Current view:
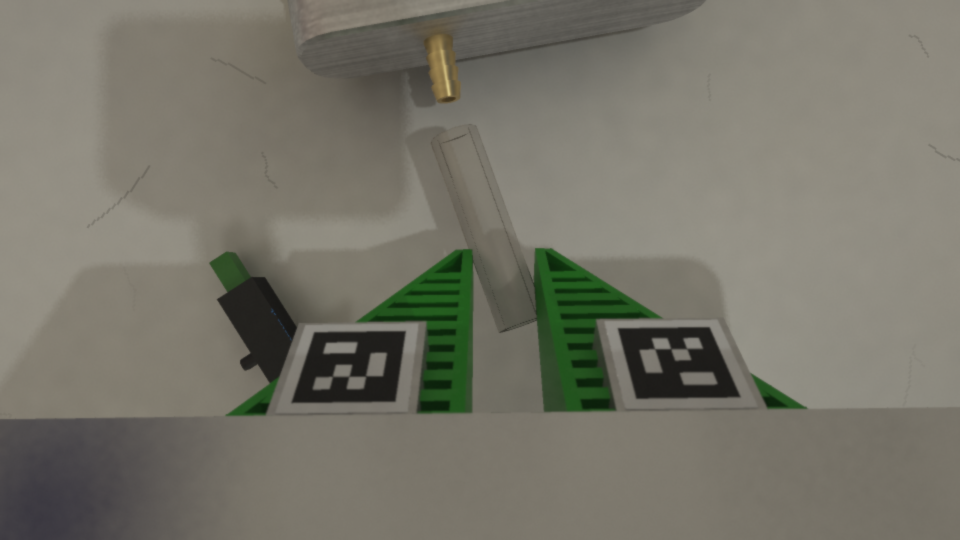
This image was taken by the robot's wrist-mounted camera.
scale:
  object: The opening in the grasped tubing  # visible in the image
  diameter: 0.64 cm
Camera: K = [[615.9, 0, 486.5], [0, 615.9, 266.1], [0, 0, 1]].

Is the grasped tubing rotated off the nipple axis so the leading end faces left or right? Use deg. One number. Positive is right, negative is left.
-10

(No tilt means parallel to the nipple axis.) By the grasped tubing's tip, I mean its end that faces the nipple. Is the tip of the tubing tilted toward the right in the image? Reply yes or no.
no

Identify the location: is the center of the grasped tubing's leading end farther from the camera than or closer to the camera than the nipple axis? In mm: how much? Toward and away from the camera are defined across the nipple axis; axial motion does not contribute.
3.8 mm closer

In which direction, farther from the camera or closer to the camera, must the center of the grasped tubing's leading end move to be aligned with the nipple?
farther

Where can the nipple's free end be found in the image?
(448, 99)

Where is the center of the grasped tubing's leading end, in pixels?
(453, 134)

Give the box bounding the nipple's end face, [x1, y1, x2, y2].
[437, 95, 460, 103]

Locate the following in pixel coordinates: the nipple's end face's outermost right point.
(460, 97)

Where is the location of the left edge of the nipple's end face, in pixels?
(437, 101)

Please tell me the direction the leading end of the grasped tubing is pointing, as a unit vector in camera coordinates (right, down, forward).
[-0.34, -0.94, 0.04]

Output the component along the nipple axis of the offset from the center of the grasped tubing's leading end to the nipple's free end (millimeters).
8.0

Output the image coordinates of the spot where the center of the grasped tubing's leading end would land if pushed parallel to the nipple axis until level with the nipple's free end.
(446, 93)

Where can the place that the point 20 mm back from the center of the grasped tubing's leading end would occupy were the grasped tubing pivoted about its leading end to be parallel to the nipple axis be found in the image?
(471, 236)
